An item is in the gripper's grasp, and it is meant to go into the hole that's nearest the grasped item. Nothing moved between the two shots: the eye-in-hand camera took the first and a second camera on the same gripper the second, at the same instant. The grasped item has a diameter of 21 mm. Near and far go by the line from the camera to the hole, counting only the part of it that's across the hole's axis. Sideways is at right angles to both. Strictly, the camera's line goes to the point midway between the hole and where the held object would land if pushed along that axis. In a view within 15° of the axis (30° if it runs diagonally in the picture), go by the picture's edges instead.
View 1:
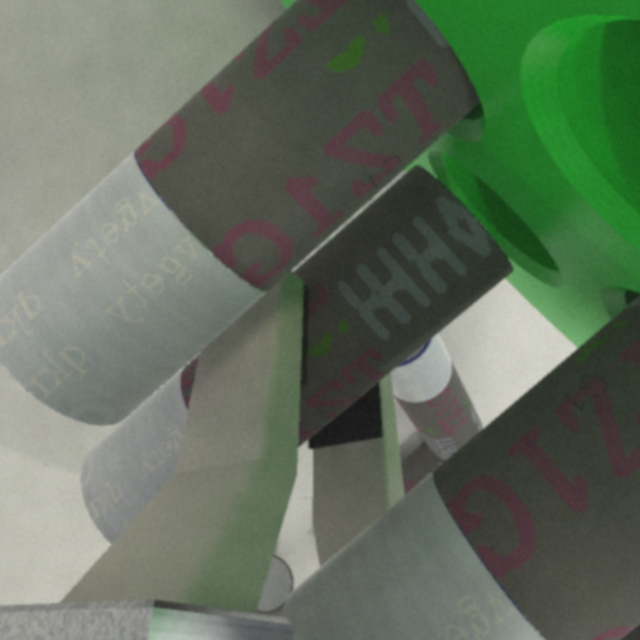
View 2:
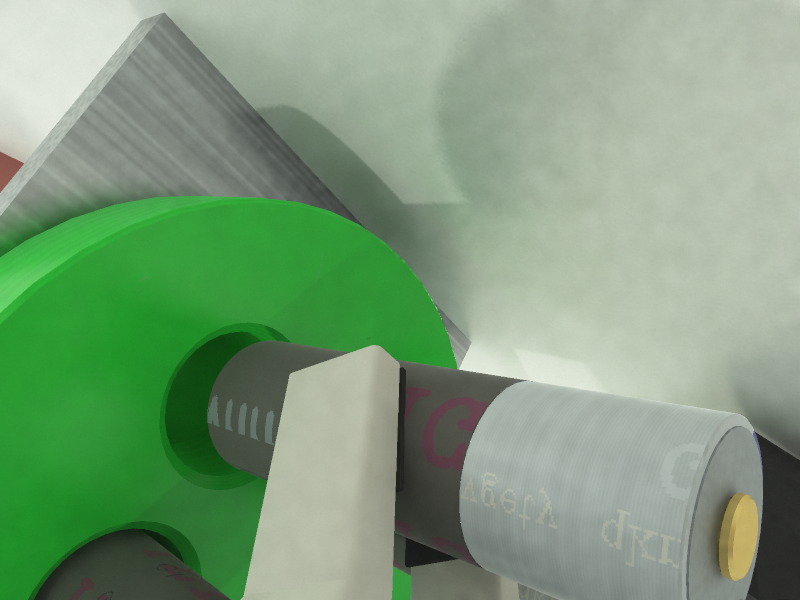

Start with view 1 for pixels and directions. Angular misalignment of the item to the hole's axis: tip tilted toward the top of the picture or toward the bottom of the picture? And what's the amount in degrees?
down, 1.1 degrees
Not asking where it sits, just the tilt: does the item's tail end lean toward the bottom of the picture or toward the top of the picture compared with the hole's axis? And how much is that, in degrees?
up, 1.1 degrees
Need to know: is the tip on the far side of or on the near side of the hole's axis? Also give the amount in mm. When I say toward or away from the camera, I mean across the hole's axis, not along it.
near side, 0.6 mm
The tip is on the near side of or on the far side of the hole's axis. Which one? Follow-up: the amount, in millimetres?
near side, 0.6 mm
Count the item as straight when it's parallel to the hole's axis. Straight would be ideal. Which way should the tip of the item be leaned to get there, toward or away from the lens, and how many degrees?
Away from the lens, 3.9°
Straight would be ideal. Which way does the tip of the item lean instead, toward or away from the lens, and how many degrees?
Toward the lens, 3.9°
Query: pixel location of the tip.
(464, 215)
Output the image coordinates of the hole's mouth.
(491, 219)
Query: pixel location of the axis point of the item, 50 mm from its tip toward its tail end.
(220, 423)
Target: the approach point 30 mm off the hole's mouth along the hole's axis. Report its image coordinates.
(339, 351)
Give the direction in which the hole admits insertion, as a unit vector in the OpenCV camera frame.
[0.74, -0.67, -0.06]
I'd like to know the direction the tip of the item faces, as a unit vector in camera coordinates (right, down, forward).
[0.74, -0.66, -0.13]
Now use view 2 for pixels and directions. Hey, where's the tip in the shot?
(265, 405)
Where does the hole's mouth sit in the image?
(239, 406)
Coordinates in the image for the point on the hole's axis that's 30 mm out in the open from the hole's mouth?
(369, 460)
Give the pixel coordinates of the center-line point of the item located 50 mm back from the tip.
(533, 479)
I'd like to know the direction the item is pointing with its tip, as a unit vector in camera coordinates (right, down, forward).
[-0.72, -0.05, 0.69]
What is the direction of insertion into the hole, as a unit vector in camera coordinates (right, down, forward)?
[-0.72, -0.12, 0.68]
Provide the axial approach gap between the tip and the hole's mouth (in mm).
2.6 mm
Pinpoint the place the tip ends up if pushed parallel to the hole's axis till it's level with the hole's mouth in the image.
(255, 401)
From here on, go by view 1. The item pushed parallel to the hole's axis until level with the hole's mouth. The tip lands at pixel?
(477, 204)
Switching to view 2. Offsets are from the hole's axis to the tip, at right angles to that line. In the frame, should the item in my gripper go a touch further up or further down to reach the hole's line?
down
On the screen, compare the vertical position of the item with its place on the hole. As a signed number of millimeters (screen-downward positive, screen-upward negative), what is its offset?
-1.6 mm
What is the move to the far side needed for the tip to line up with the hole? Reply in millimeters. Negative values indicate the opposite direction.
-2.5
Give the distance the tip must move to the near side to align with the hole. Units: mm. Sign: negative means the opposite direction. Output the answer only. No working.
2.5
